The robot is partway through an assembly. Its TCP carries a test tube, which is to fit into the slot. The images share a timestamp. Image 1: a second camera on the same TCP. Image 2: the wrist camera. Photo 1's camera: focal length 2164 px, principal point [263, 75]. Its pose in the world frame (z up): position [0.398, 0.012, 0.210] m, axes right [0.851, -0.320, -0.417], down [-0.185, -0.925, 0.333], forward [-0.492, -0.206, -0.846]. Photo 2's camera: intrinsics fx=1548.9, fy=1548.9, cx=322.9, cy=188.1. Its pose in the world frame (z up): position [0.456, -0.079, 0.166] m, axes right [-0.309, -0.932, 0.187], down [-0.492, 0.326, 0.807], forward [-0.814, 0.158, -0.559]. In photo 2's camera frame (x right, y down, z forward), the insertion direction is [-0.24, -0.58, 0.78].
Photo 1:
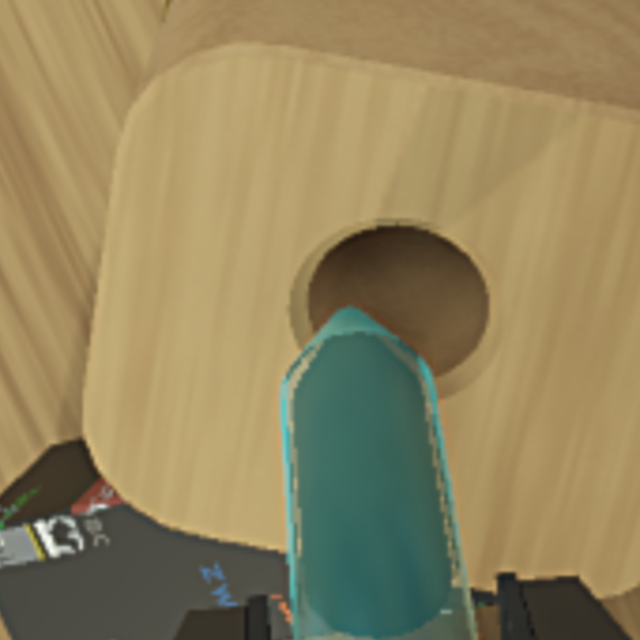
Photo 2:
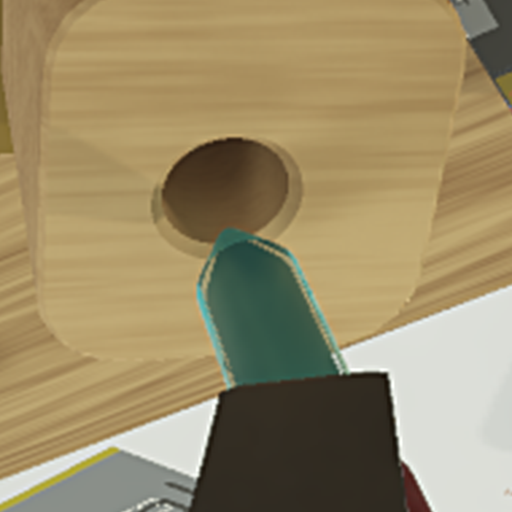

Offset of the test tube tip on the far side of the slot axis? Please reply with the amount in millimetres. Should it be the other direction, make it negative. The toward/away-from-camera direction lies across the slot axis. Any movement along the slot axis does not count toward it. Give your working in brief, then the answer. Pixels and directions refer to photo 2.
Photo 2: tip at [229, 238], slot at [227, 198]
Photo 1: tip at [349, 323], slot at [397, 314]
Let g be the gap along the axis, d the offset away from photo 2's camera, and s the offset to the right in photo 2
s ≈ -1.2 mm
In photo 2 it looks 4.2 mm out along the axis: 0.61 g + 0.79 d = 4.2
In photo 1 it looks -3.6 mm across the axis (right is positive): -0.97 d + 0.25 s = -3.6
Solving: g = 2.5 mm, d = 3.4 mm
Final answer: +3.4
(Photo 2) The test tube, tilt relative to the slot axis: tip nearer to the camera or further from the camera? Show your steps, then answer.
Tip at [229, 238]
20 mm back along its center line: [271, 338]
If it were straight, that would be at [269, 360]
The difference has a component of 18.7 px nearer to the camera
At about 7.4 px/mm, that's 18.7 / 7.4 = 2.5 mm
Its rear end leans asin(2.5 / 20) = 7° that way, so its tip points further from the camera
Final answer: further
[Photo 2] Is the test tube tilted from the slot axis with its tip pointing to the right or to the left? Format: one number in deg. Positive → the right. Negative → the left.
-2
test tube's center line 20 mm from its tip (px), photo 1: [367, 480]
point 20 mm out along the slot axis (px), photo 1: [382, 463]
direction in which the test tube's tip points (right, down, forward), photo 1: [-0.03, -0.43, 0.90]
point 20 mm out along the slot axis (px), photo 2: [267, 316]
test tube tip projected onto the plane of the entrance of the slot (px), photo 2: [225, 225]
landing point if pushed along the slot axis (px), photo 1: [351, 306]
